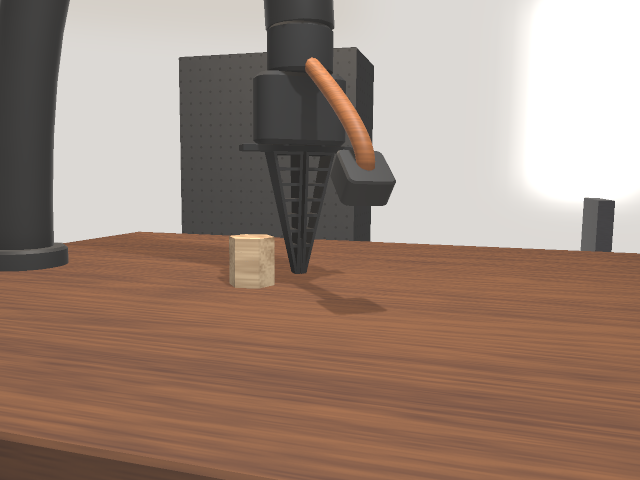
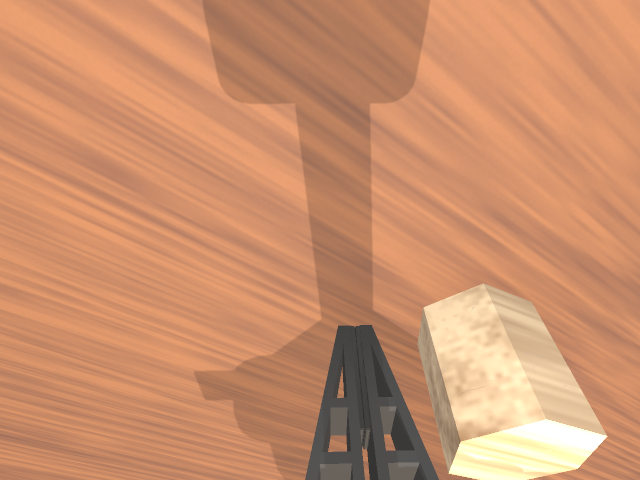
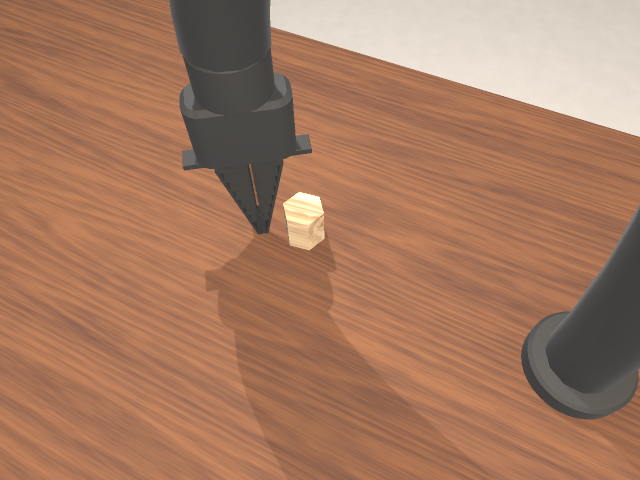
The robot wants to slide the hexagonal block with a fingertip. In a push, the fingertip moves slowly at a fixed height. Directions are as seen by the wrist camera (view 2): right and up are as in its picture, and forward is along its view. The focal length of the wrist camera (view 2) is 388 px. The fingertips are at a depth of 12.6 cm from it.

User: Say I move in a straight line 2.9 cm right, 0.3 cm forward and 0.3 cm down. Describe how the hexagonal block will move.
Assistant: It slides along with almost no turn.

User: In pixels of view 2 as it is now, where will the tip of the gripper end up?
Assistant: (441, 343)

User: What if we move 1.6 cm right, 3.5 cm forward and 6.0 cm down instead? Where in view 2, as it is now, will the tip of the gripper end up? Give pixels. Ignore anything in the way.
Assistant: (384, 459)
